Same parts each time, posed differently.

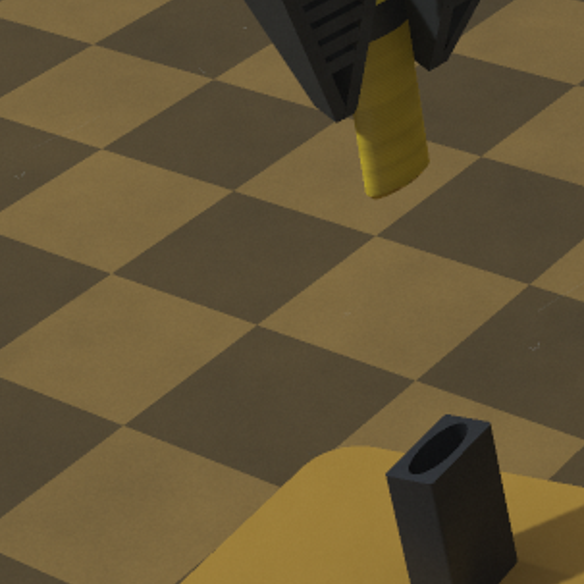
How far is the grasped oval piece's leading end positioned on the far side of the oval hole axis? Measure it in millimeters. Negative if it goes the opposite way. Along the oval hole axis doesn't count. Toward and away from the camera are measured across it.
-3

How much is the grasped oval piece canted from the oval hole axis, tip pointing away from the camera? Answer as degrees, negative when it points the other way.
-3

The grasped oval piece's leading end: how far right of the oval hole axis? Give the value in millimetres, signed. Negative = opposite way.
3

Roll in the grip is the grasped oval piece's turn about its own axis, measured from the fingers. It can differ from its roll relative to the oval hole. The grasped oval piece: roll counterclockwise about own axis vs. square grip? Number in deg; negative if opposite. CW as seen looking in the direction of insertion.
16
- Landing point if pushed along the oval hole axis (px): [456, 455]
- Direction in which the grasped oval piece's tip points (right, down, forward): [0.11, 0.91, 0.40]
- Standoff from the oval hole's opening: 51 mm

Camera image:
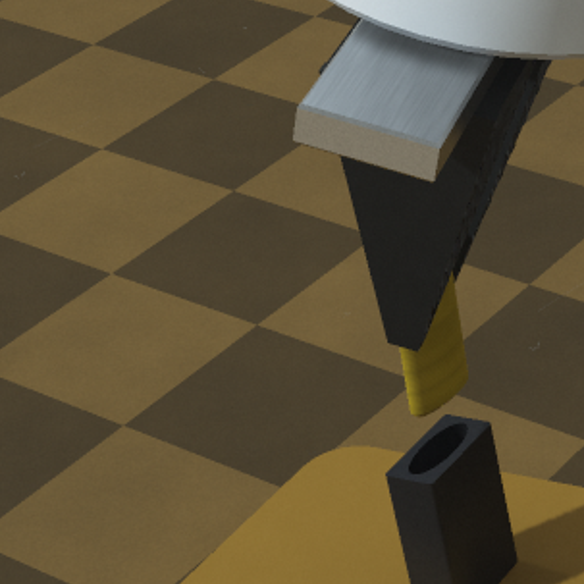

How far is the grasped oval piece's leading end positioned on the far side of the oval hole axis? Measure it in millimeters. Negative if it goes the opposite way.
0

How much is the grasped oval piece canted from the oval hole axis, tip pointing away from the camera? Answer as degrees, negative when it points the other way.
-3

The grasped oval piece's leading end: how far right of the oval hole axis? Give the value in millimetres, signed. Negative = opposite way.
2

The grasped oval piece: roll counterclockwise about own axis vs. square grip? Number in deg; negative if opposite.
-16
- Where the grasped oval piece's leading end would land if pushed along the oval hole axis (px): [450, 444]
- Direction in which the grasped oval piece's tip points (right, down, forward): [0.12, 0.91, 0.40]
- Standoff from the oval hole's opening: 9 mm

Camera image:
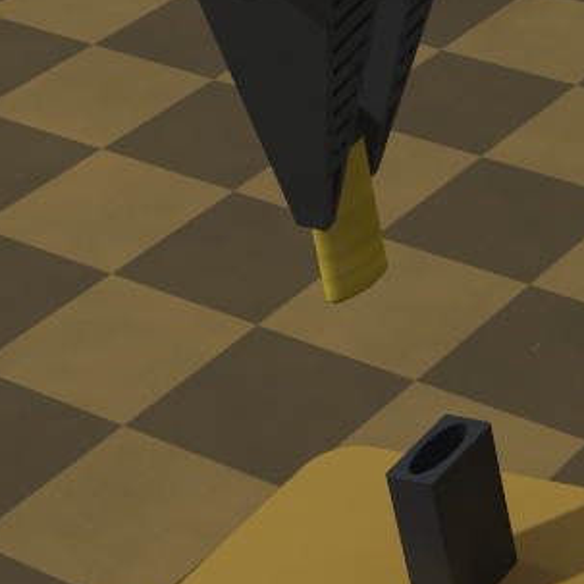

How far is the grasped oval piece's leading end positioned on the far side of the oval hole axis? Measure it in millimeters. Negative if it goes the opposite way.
17

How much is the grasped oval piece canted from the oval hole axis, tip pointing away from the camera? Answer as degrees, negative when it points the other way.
-5

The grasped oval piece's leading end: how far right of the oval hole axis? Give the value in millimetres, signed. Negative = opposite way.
-7

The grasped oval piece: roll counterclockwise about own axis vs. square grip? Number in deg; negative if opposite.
-15
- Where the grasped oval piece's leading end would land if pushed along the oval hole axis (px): [385, 408]
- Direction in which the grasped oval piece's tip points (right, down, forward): [0.14, 0.91, 0.38]
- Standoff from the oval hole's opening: 24 mm

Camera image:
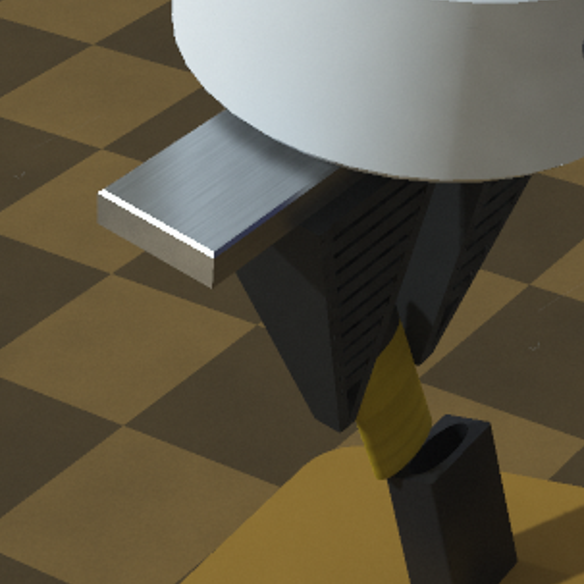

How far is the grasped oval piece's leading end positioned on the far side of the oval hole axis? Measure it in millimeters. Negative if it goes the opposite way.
-1

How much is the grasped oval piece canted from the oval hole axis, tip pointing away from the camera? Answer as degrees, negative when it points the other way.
13

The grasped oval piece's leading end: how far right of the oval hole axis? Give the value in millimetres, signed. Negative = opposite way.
-6

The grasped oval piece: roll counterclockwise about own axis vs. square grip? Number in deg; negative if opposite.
1
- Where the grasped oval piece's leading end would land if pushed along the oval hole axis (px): [406, 459]
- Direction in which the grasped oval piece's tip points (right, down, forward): [0.17, 0.74, 0.65]
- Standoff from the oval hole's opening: 2 mm

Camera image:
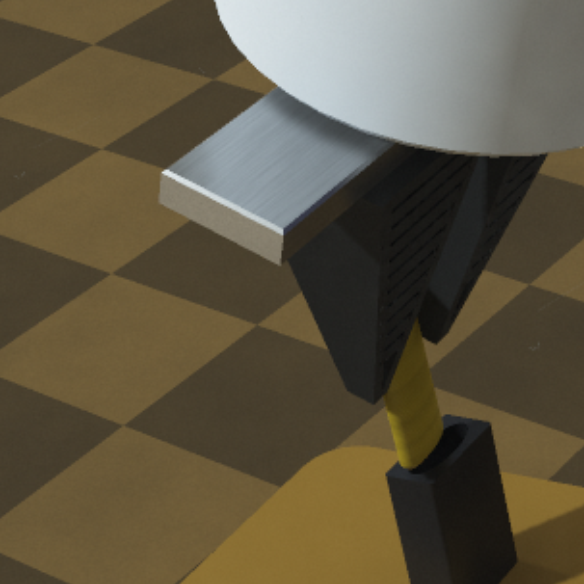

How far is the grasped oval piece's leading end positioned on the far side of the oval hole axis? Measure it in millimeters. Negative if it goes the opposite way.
-3

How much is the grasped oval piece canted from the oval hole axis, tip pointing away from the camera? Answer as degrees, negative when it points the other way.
-3

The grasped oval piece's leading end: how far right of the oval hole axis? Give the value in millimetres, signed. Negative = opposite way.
-3

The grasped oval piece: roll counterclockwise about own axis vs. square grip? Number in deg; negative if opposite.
15
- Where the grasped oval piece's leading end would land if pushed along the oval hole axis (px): [425, 461]
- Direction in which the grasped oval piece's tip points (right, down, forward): [0.18, 0.90, 0.40]
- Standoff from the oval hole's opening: 3 mm

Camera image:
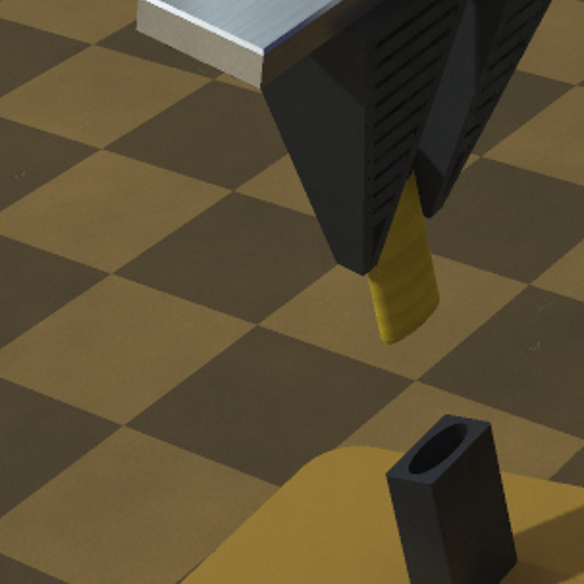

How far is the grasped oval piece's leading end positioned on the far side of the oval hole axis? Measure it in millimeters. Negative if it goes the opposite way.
0

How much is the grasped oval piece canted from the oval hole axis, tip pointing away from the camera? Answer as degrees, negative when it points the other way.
0

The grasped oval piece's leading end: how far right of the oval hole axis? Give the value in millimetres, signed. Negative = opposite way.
0

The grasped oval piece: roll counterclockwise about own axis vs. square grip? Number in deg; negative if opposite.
0
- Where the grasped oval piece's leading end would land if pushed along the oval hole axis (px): [438, 448]
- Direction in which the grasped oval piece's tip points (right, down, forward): [0.15, 0.88, 0.46]
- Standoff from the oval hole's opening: 24 mm
